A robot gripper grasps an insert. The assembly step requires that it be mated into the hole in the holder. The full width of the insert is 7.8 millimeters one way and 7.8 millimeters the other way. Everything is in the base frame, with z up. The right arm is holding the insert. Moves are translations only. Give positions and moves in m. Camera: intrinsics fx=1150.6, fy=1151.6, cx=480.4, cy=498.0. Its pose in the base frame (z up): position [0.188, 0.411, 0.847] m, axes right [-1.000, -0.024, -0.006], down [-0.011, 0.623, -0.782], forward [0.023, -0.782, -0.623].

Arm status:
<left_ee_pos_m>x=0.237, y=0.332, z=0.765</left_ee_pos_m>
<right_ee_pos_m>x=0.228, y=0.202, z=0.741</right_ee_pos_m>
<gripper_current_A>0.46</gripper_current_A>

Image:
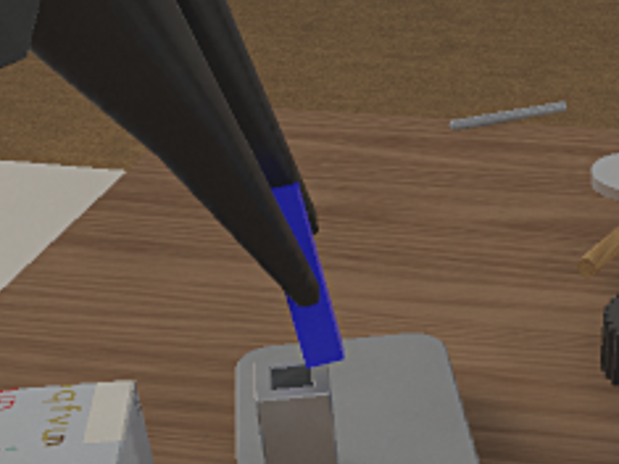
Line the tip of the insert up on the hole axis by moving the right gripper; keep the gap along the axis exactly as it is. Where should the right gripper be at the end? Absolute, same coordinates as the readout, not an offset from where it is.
x=0.235, y=0.202, z=0.741
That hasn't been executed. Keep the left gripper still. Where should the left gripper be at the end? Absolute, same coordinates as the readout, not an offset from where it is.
x=0.237, y=0.332, z=0.765
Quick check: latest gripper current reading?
0.46 A
